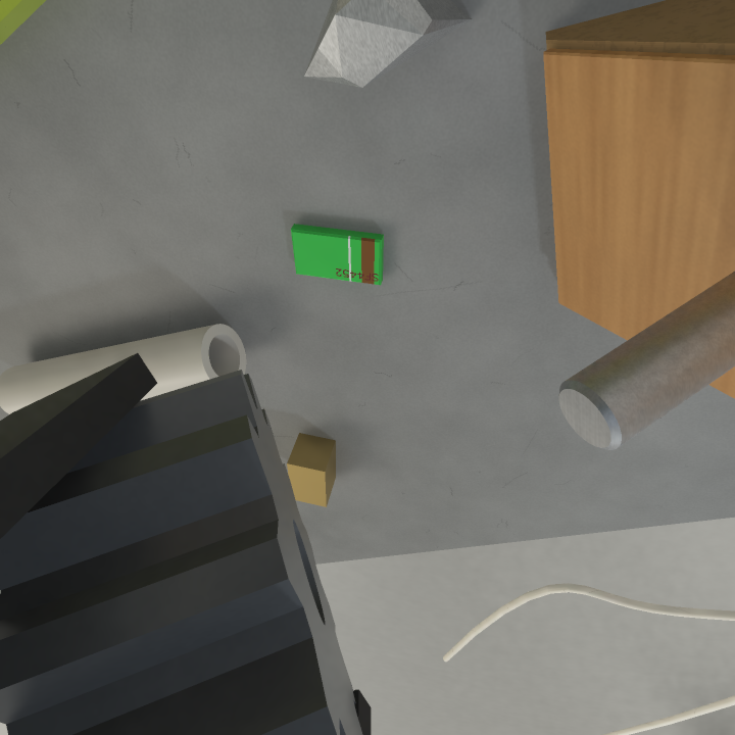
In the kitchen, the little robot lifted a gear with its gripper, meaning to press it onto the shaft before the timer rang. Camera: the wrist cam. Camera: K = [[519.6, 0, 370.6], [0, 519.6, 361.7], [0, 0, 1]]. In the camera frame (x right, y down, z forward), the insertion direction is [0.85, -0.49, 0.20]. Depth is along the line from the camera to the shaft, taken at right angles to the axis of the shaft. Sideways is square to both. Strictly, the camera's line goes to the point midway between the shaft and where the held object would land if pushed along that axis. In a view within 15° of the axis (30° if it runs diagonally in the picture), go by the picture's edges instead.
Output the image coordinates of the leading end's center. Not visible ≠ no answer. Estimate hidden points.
[308, 570]

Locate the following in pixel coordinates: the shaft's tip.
[583, 418]

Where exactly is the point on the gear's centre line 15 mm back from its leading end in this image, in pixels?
[181, 619]

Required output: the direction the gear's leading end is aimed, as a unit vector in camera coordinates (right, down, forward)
[0.94, -0.30, 0.17]

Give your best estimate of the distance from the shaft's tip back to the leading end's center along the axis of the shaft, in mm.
43.7

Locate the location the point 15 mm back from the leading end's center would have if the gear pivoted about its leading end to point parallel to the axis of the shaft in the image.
[192, 646]

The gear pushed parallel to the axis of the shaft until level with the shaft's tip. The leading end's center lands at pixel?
[591, 384]

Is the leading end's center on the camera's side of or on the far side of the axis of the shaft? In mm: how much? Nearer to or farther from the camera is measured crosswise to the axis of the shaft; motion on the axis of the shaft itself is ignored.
7.6 mm to the camera's side

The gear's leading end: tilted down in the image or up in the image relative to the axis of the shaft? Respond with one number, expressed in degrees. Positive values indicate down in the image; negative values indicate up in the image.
12

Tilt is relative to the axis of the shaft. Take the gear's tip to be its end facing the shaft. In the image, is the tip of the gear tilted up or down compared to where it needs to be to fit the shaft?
down
